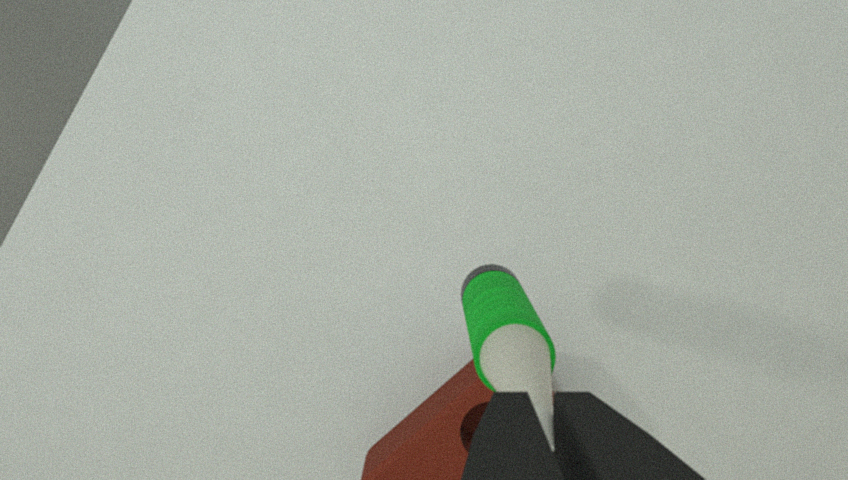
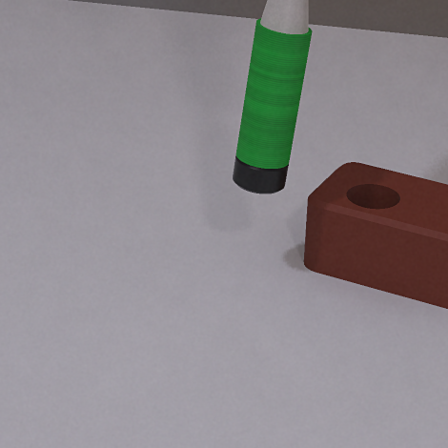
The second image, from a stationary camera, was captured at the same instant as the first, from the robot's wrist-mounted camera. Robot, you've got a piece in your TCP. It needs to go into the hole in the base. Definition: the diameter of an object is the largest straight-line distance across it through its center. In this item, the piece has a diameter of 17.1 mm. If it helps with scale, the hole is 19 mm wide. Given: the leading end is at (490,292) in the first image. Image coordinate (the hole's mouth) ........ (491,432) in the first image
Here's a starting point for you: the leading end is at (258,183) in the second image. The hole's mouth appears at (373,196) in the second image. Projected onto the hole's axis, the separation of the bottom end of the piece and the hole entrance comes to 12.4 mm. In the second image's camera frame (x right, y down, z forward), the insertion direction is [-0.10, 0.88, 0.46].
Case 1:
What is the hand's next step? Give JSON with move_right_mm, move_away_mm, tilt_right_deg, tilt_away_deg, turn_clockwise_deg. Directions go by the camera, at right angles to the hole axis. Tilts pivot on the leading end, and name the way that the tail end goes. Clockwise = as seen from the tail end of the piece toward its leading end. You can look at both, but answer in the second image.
{"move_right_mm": 38.9, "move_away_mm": 21.0, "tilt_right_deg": -6, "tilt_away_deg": -3, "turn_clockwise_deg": 0}
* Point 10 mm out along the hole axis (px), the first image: (494,443)
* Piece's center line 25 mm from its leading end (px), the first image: (500,318)
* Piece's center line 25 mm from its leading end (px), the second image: (270,112)
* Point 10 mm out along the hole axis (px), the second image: (375,170)
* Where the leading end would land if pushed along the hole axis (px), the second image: (257,217)
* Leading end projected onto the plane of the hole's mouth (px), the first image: (486,287)

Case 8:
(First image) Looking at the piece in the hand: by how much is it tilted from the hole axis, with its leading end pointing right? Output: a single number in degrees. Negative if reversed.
0.1
